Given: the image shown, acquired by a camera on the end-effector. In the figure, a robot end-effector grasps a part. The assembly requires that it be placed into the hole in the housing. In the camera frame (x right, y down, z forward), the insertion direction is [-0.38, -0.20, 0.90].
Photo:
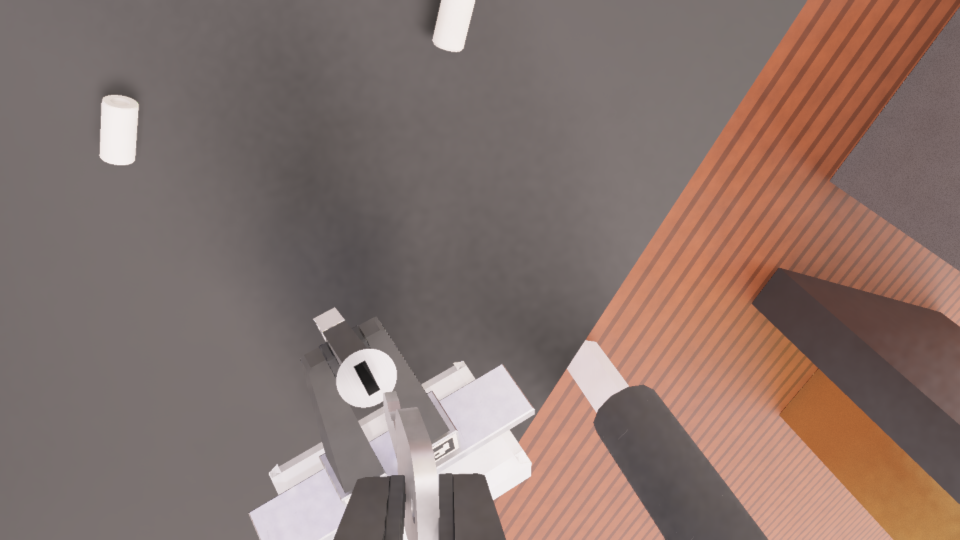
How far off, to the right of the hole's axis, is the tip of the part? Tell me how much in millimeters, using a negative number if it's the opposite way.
3
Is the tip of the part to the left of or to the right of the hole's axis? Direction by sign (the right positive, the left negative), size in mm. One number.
3
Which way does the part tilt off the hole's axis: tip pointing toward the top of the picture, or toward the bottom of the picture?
up
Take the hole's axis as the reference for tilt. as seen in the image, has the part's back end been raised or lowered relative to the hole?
it's been lowered.
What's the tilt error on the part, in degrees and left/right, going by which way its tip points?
8° right
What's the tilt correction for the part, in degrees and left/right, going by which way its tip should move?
8° left
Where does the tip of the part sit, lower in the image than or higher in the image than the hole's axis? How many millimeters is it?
2 mm lower
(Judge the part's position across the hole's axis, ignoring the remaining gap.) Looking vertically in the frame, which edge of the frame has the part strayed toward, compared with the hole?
The bottom edge
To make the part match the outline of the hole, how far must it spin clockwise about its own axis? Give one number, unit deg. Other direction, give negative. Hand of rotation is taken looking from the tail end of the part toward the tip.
-22
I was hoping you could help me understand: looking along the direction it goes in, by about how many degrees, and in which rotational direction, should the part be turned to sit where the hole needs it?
22° counterclockwise
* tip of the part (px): (388, 397)
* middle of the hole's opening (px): (366, 378)
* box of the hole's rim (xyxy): [353, 359, 380, 396]
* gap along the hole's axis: 9 mm
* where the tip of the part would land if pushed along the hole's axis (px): (379, 384)
